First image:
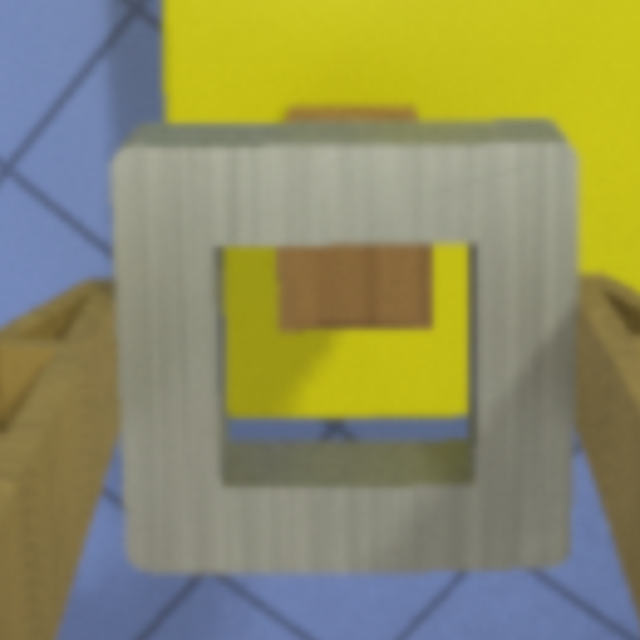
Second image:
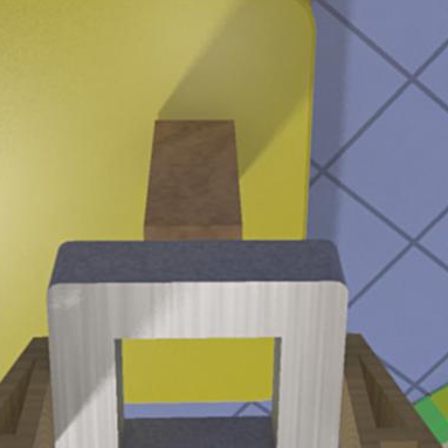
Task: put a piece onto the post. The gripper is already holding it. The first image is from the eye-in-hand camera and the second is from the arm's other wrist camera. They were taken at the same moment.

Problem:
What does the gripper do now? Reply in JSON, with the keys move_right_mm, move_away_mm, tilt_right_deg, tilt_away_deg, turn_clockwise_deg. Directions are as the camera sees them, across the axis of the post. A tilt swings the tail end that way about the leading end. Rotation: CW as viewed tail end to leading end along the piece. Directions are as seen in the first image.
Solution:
{"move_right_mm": 1.0, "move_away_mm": -0.3, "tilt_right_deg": 0, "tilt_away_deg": 0, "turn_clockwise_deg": 0}
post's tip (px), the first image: [355, 260]
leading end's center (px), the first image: [346, 329]
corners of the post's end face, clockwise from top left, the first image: [290, 199], [418, 198], [419, 320], [292, 321]
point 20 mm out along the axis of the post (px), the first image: [356, 313]
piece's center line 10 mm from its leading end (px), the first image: [347, 362]
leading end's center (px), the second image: [198, 355]
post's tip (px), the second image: [193, 274]
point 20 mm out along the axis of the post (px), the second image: [192, 341]
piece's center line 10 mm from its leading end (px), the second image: [198, 397]
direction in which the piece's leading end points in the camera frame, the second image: [-0.06, -0.37, 0.93]
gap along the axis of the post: 24.3 mm
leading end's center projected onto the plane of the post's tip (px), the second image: [198, 272]
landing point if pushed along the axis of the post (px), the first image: [346, 263]
